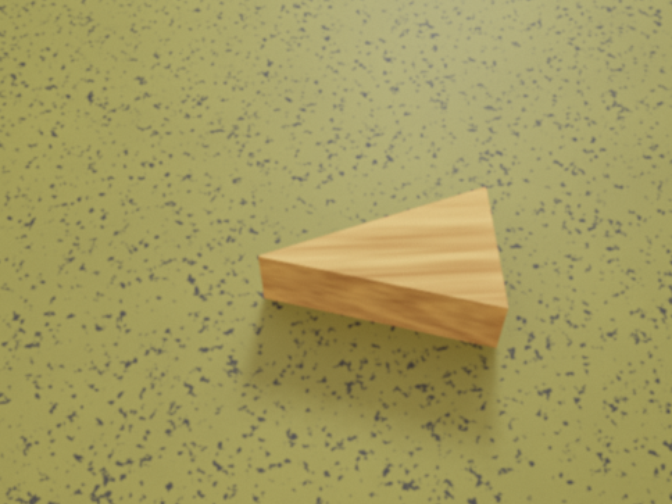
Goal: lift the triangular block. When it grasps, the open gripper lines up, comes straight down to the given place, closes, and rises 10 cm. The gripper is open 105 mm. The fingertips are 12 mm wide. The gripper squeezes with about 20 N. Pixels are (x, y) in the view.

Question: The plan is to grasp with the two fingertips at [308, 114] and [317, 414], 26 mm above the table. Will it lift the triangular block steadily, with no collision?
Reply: No
